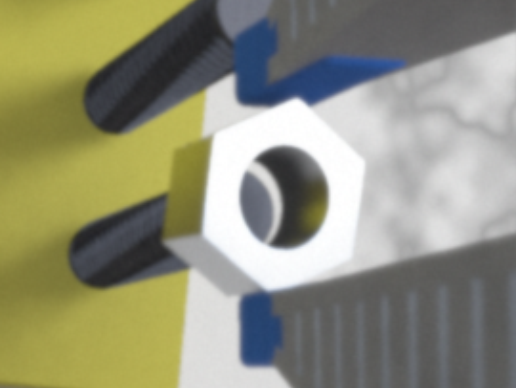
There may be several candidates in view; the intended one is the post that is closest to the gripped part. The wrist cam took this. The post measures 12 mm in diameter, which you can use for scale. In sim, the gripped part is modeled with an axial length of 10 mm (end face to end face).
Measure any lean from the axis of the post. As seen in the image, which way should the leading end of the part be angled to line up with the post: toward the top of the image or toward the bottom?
bottom
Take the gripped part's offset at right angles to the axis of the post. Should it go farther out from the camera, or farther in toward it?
Farther out from the camera, 3 mm.
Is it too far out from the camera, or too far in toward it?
Too far in toward the camera, 3 mm.
